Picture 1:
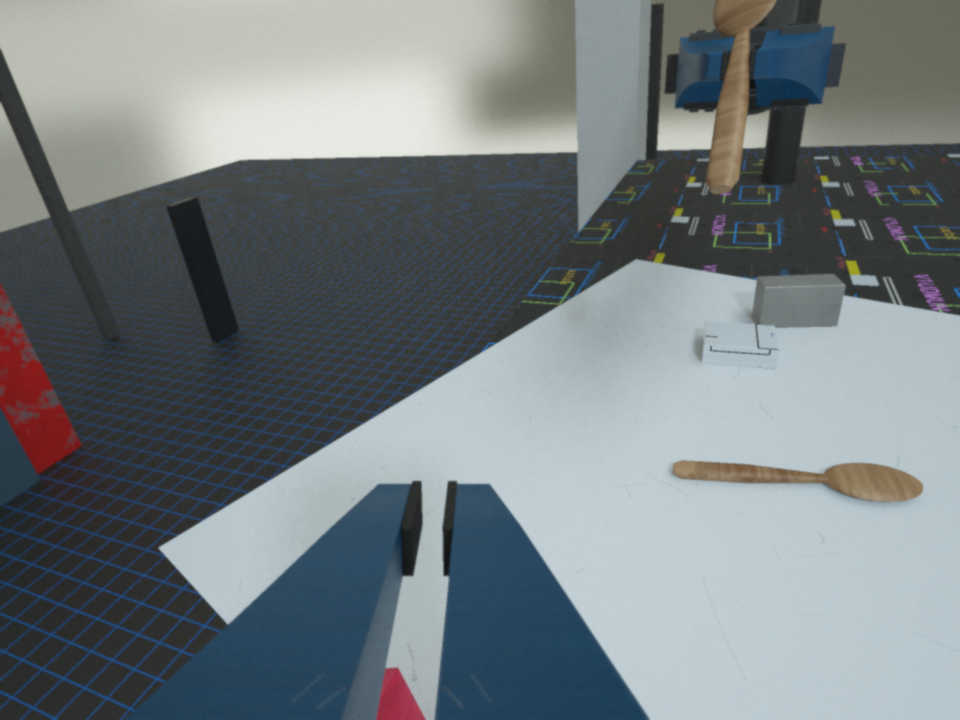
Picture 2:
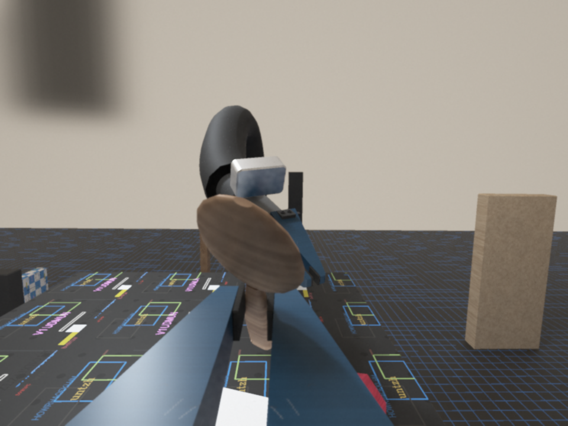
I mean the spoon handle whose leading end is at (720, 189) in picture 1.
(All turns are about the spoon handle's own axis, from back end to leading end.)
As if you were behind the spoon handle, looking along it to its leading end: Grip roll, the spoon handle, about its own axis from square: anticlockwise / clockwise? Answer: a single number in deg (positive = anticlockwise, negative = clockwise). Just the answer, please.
-25.6
